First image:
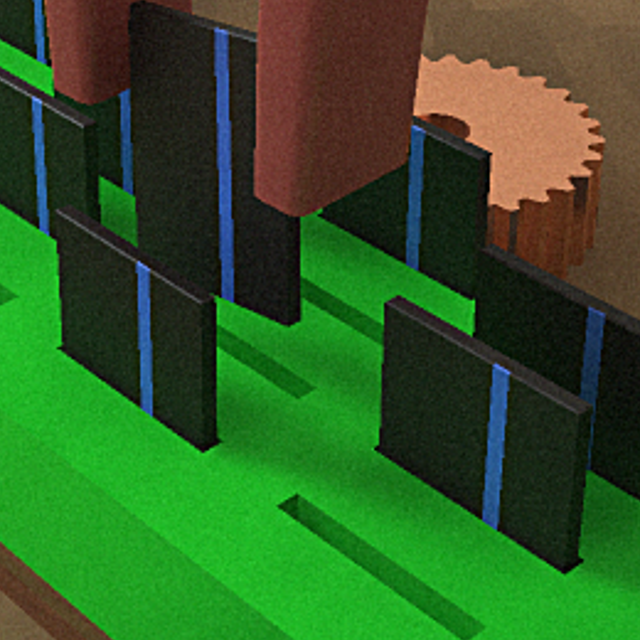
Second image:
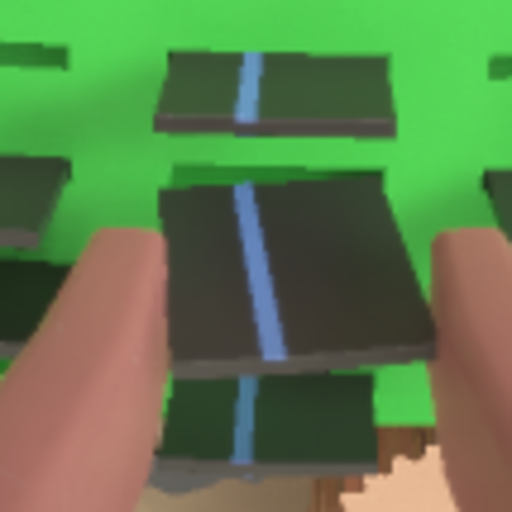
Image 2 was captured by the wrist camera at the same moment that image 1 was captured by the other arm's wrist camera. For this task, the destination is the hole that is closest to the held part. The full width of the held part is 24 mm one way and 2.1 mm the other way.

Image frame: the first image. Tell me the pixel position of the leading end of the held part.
(216, 291)
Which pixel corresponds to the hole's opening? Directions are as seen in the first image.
(229, 343)
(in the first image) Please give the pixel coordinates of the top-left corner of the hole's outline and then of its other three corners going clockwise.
(147, 301), (167, 291), (317, 388), (297, 399)
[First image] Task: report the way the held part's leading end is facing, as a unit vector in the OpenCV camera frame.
[0.08, 0.95, 0.31]
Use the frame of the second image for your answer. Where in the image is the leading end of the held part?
(269, 189)
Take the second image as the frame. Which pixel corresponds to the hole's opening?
(276, 178)
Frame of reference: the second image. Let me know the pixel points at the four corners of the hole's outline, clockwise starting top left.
(167, 162), (386, 167), (385, 191), (167, 186)
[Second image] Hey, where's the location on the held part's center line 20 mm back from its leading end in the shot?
(291, 291)
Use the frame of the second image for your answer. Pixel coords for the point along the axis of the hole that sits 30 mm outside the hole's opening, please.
(270, 302)
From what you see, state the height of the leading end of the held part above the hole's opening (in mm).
8.9
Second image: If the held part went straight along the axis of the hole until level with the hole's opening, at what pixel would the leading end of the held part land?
(271, 158)
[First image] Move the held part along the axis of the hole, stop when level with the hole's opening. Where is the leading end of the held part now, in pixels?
(216, 354)
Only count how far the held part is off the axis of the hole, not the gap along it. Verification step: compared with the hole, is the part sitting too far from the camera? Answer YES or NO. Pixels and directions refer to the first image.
NO
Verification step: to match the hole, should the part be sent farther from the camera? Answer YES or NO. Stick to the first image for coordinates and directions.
YES
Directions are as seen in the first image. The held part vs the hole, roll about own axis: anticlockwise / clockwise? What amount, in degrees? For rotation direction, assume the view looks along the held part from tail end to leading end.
1° anticlockwise
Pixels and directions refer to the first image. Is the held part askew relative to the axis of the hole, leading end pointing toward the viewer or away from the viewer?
Toward
